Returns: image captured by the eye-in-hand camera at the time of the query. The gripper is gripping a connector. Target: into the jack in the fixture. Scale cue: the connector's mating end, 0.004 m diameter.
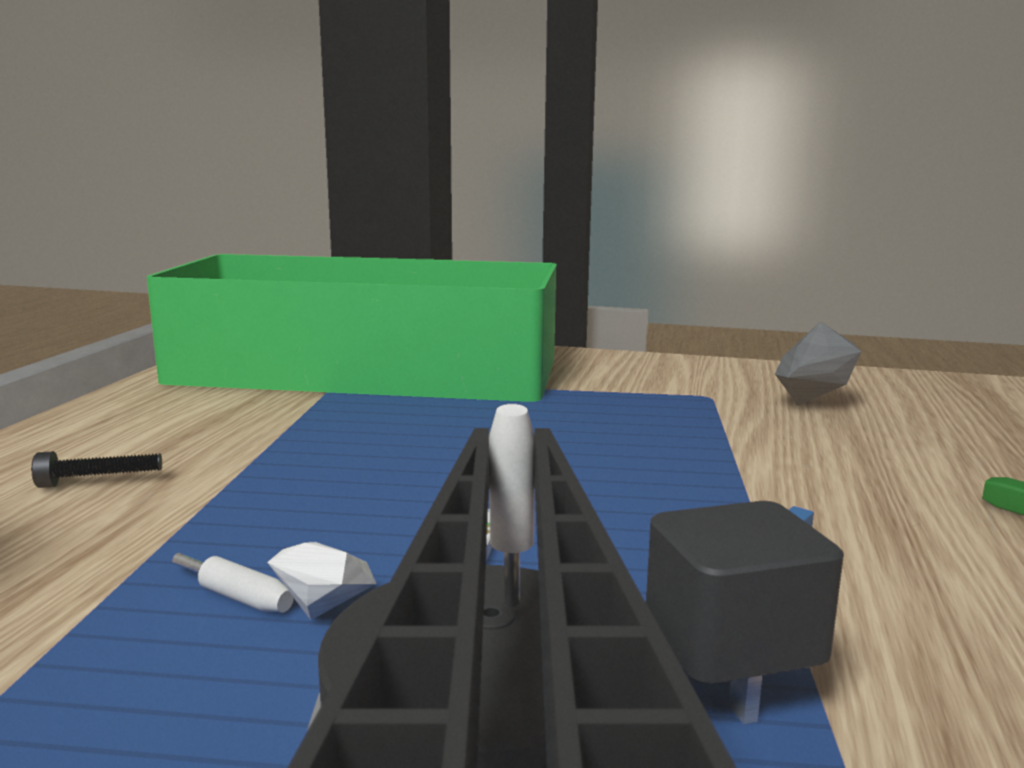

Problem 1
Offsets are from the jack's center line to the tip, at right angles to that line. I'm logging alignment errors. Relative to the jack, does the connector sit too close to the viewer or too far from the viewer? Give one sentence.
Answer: It sits too close to the viewer.

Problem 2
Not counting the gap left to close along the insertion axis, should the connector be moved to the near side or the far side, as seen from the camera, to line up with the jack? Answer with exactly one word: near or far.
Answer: far

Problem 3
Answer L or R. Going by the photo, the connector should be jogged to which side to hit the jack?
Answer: L

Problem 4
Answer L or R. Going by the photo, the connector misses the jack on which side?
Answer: R

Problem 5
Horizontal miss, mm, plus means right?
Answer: 5.3 mm

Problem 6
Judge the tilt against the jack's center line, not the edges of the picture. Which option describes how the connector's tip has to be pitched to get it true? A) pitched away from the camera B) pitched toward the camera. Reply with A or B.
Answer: B

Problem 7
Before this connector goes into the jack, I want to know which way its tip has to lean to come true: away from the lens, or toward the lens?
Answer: Toward the lens
